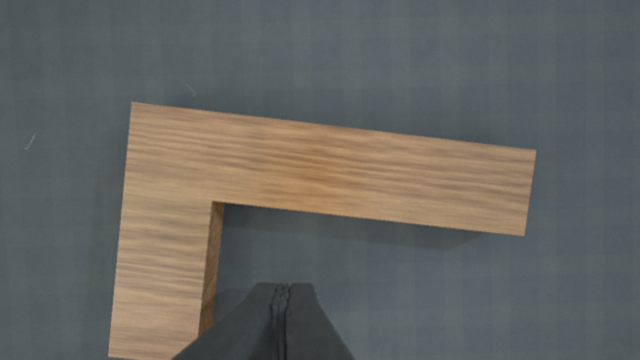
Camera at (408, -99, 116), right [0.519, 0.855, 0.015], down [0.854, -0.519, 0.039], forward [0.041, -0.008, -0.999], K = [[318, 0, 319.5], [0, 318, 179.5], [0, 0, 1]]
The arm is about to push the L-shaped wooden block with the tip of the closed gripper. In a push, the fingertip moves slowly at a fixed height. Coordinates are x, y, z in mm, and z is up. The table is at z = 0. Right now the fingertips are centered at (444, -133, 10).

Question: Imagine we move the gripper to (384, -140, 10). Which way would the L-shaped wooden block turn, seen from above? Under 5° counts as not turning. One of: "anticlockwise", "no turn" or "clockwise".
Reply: clockwise
